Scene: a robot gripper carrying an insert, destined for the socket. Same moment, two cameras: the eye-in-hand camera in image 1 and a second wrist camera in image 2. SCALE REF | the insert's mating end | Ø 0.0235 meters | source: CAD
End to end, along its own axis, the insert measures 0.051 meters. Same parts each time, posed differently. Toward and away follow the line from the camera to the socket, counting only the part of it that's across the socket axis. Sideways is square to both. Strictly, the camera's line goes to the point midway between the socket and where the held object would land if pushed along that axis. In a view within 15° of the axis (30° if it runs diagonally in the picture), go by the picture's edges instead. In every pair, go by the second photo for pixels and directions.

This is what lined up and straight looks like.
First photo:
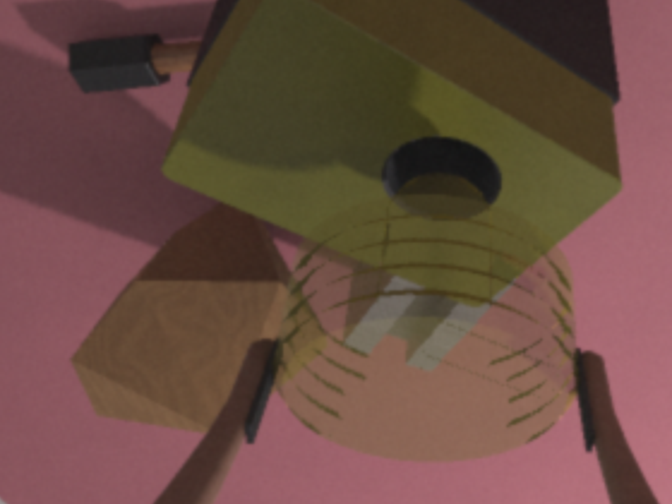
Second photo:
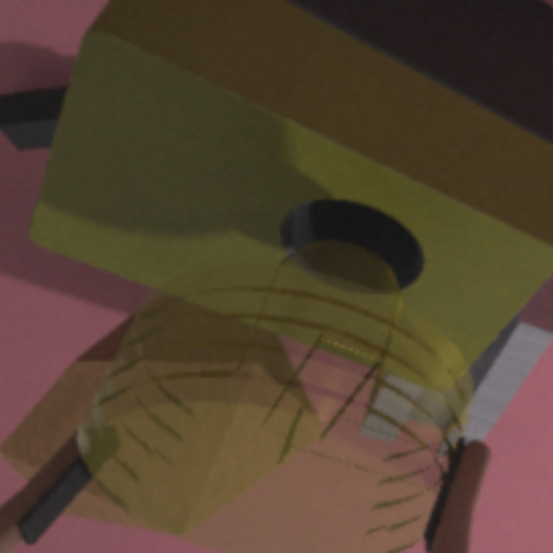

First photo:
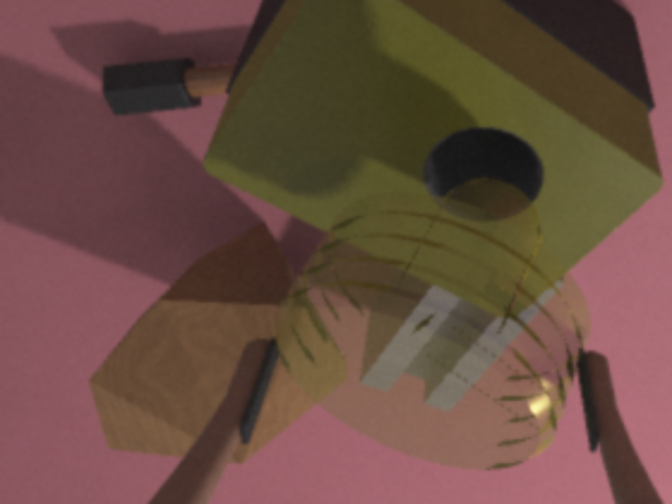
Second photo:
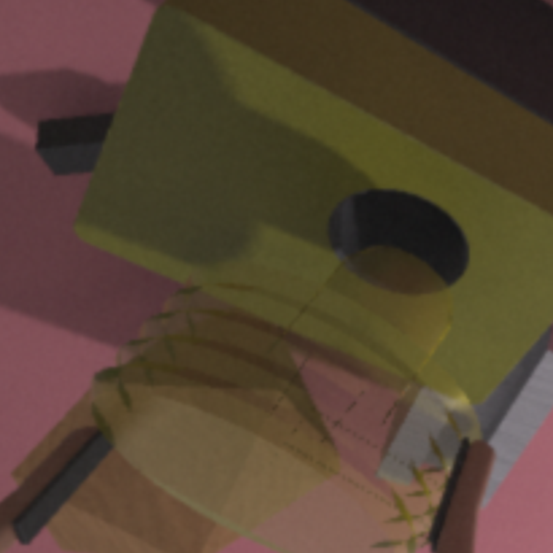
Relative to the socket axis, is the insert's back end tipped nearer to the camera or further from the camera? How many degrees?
Further, 16°
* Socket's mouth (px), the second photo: (399, 244)
